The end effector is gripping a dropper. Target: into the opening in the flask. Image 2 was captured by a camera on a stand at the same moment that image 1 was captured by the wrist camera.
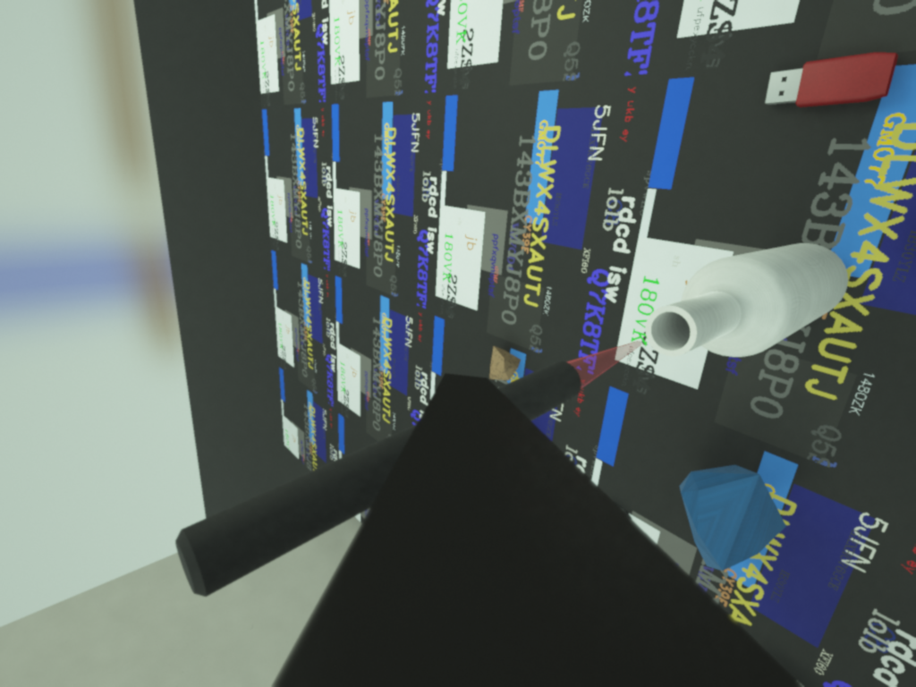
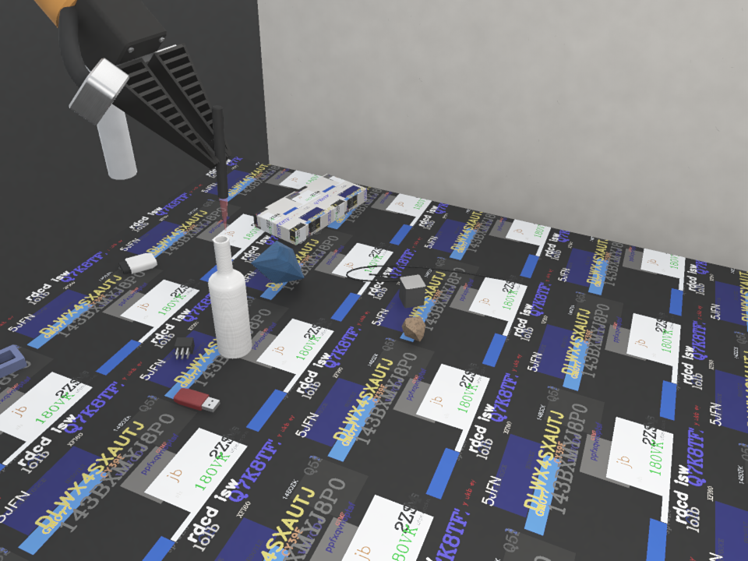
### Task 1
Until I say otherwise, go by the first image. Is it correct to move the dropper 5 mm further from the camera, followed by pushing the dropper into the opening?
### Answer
No. That move goes the wrong way. Swing the dropper's rear end 3° toward the top of the picture and 3° nearer to the camera, pivoting on its leading end. Move the dropper 5 mm nearer to the camera. Then push it straight in.
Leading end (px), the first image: (639, 343)
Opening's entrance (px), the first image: (670, 331)
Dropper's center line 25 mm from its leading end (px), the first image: (585, 369)
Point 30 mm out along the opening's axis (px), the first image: (612, 353)
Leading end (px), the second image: (225, 230)
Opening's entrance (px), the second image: (221, 239)
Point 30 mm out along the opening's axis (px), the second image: (217, 210)
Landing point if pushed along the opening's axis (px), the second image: (226, 238)
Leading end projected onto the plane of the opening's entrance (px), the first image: (654, 337)
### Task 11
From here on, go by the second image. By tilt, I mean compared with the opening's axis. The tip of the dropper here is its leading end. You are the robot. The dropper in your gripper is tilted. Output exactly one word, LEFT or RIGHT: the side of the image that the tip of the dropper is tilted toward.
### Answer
LEFT
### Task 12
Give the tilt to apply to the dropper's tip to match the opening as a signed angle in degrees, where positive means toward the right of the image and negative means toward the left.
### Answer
+3°
